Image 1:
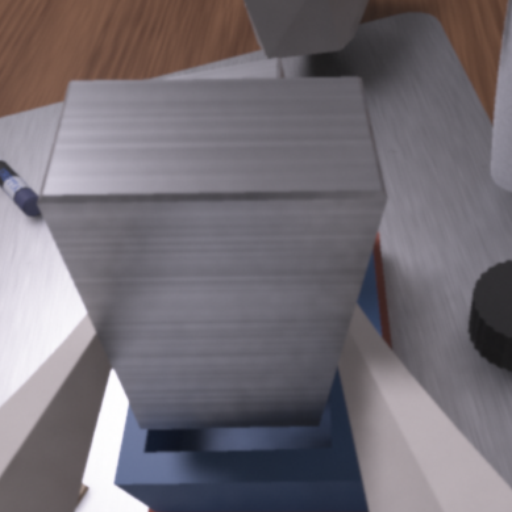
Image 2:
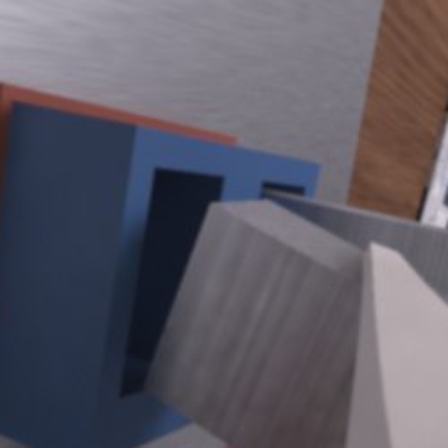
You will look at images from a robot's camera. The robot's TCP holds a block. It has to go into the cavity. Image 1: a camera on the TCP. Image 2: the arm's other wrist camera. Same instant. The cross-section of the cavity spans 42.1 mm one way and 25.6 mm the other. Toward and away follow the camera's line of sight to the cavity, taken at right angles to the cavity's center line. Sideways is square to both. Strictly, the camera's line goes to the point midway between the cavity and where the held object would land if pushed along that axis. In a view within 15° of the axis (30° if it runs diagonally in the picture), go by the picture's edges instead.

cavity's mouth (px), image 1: (237, 395)
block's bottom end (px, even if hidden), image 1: (229, 383)
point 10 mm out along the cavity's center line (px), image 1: (225, 376)
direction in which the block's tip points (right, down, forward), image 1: [0.00, 0.57, 0.82]
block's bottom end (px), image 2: (203, 291)
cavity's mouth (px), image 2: (173, 283)
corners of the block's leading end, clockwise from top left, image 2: (209, 204), (262, 201), (199, 361), (143, 382)
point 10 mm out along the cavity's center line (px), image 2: (219, 296)
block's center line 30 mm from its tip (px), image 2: (337, 372)
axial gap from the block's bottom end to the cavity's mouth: 7 mm
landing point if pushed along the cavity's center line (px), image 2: (174, 283)
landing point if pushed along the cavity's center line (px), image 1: (237, 395)
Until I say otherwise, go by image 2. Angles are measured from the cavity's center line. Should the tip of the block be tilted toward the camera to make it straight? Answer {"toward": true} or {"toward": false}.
{"toward": false}
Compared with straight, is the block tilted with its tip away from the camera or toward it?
It's tilted with its tip toward the camera.
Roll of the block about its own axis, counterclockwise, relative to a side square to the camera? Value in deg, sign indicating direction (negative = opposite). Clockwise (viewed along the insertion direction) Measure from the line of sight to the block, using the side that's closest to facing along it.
+22
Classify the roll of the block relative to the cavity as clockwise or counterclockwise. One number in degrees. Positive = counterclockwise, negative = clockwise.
+4
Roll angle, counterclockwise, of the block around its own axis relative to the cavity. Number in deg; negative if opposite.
+4
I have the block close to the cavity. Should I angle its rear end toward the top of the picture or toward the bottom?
Top
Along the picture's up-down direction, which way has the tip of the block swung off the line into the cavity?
Upward
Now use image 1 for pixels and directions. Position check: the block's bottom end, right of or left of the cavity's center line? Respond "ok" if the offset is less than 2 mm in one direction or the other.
ok
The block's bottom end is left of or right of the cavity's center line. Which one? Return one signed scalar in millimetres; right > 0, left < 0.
0
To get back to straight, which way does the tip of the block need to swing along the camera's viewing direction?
Toward the camera
